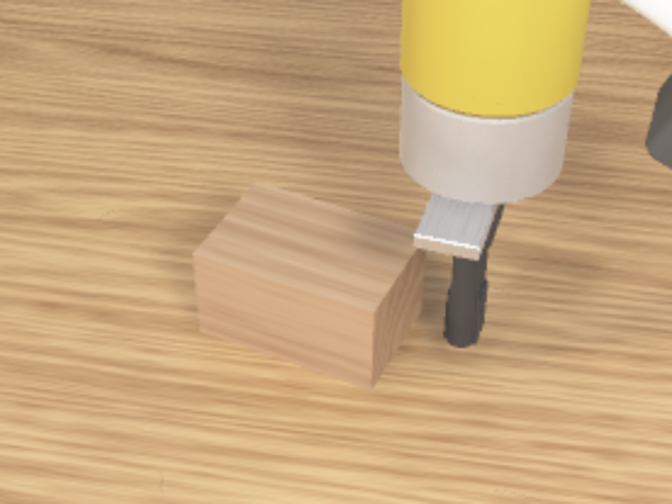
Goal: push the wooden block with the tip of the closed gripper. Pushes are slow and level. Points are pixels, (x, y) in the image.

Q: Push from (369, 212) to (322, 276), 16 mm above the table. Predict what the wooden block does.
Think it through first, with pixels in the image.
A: In the image, it goes mostly down.
The center of mass is at (311, 283). Projected to the push's height, it's at (311, 294).
The push's line passes through the center of mass.
Pushing down, through the center of mass, slides it with almost no turn.
Answer: It slides along with almost no turn.
